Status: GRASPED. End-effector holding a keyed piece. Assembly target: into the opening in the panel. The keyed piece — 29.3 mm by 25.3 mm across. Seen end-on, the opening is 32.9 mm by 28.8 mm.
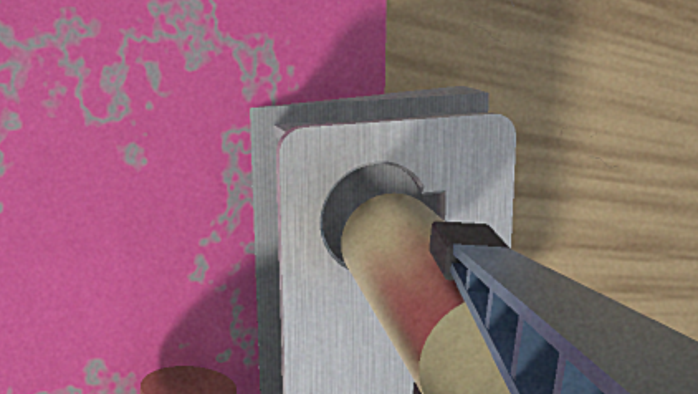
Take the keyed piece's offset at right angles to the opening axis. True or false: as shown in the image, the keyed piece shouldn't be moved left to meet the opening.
False
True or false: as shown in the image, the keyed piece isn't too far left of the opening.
True
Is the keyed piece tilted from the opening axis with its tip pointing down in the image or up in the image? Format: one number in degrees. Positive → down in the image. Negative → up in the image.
0
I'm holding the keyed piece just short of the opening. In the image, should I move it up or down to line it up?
up
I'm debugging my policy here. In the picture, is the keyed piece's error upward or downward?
Downward
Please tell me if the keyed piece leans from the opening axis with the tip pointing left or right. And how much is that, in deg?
8° right
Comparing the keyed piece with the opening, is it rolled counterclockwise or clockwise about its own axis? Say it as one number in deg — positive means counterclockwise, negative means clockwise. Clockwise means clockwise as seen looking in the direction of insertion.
-5
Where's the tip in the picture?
(390, 241)
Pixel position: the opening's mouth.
(376, 218)
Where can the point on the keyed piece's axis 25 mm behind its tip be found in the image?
(420, 277)
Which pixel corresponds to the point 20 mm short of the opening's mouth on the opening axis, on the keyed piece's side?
(407, 241)
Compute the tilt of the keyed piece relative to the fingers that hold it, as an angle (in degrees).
7
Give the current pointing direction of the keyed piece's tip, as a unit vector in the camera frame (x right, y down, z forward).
[-0.07, -0.23, 0.97]
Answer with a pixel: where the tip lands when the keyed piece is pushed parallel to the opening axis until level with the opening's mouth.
(379, 232)
